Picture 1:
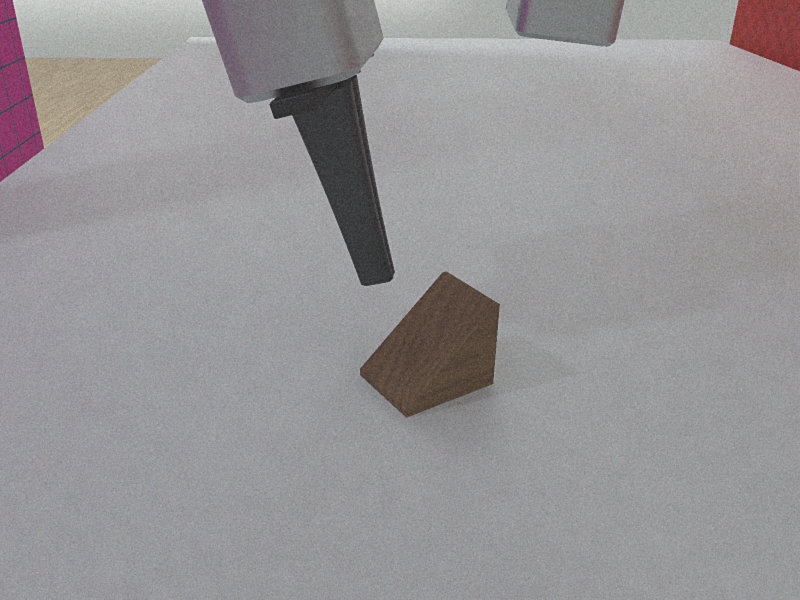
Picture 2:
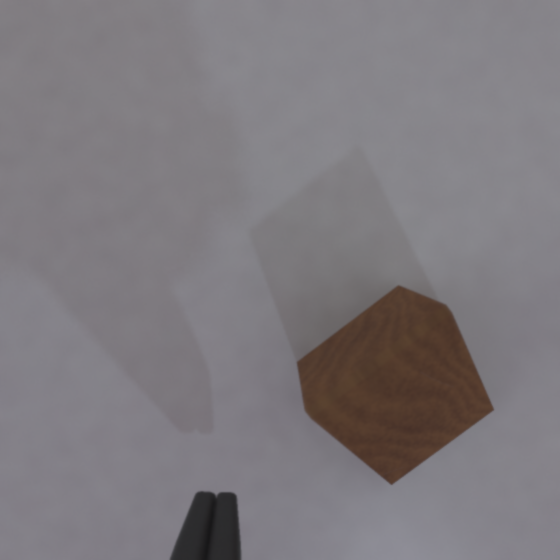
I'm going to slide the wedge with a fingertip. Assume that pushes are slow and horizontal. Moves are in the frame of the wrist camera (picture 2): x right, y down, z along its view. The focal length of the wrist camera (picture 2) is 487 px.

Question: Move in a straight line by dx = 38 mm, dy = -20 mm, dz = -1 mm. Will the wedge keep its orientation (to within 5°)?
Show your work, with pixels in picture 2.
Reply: The push goes from [216, 512] to [383, 429].
In picture 2, it goes mostly right.
The center of mass is at [391, 381]. Projected to the push's height, it's at [400, 392].
The push's line passes below the center of mass.
Pushing right, below the center of mass, turns it counterclockwise.
Answer: No.
